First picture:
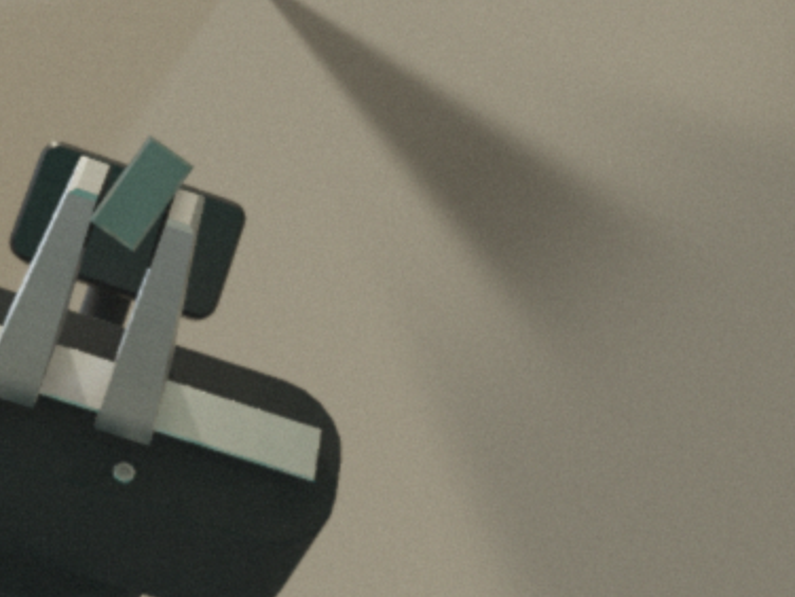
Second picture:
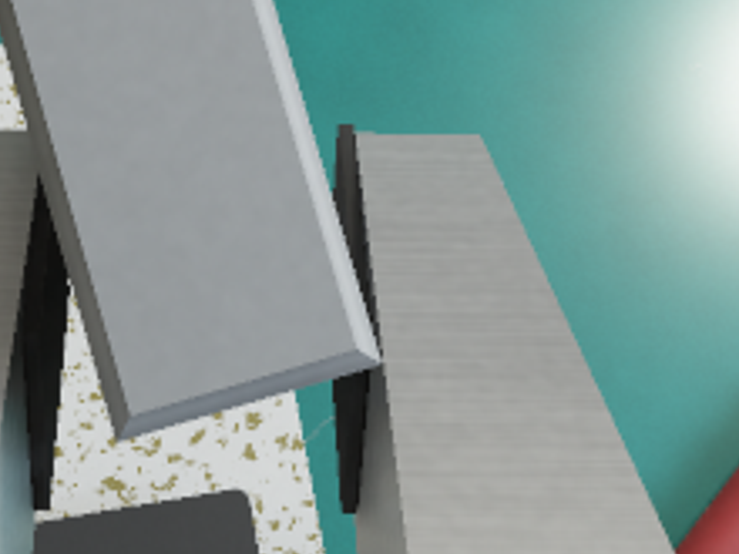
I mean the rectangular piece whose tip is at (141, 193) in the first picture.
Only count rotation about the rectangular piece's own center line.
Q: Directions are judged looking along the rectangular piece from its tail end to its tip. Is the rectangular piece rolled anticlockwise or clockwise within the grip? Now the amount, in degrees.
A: Anticlockwise, 17°
